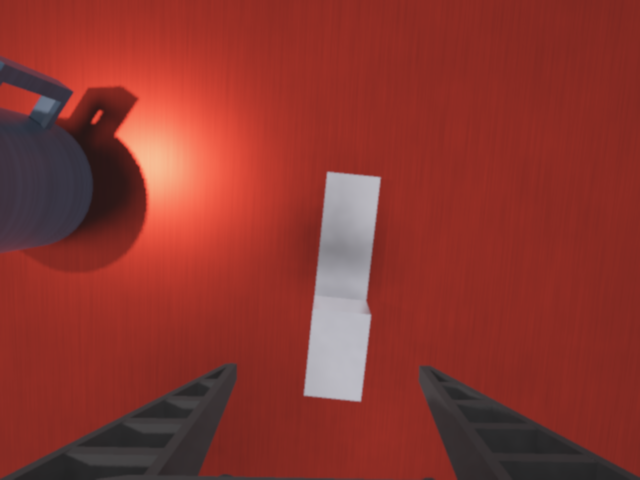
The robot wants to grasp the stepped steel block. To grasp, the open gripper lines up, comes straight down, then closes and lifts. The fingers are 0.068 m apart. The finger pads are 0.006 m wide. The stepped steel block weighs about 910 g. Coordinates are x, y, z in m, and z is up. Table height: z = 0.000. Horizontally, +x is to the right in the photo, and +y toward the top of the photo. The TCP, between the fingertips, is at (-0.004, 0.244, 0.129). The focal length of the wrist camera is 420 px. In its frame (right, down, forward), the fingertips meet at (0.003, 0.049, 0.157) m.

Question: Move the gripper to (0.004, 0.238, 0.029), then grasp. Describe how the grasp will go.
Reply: It's held firmly, and lifts cleanly.

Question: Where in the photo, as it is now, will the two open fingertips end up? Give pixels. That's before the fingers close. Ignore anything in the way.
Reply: (284, 311) and (396, 312)

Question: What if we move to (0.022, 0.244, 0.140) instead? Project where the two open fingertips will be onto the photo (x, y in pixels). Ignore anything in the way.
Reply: (302, 385) and (499, 387)

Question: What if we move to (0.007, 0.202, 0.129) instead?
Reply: (267, 474) and (445, 477)

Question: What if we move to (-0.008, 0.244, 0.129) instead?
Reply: (226, 371) and (408, 373)

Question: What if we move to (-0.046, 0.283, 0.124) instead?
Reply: (127, 265) and (306, 266)
